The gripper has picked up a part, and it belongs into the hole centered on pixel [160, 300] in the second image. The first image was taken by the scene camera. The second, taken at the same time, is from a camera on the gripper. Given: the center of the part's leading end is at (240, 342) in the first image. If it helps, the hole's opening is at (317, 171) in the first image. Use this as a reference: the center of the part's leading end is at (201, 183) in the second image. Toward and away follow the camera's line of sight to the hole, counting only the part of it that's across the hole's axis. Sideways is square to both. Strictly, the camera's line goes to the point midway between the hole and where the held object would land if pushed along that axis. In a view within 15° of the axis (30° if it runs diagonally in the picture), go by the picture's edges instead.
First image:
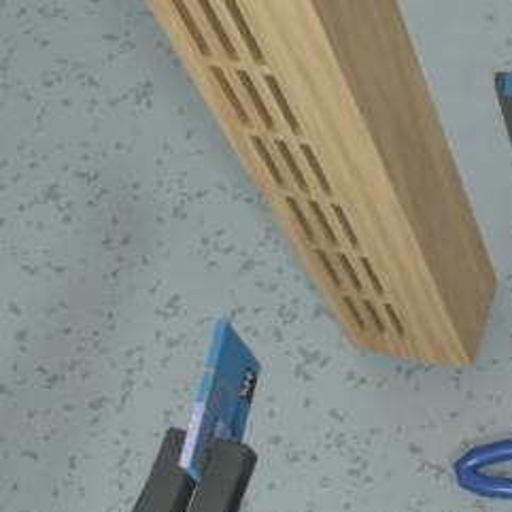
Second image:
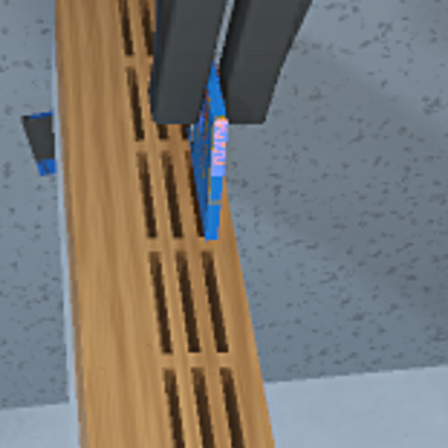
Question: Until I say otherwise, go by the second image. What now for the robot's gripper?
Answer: Tilt the part's back end 5° to the right, pivoting on its leading end. Move the part 3.7 mm to the left and 1.0 mm further from the camera. Then slide it straight in.
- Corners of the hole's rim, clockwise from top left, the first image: (298, 143), (308, 145), (336, 198), (326, 197)
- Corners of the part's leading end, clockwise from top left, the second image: (187, 131), (198, 130), (217, 240), (205, 241)
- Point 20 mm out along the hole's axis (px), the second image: (169, 248)
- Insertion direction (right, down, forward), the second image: [0.04, 0.67, 0.74]
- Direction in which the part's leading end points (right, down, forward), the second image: [0.12, 0.66, 0.74]
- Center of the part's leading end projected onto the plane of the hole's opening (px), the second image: (177, 308)
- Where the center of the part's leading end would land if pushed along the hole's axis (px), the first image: (301, 165)
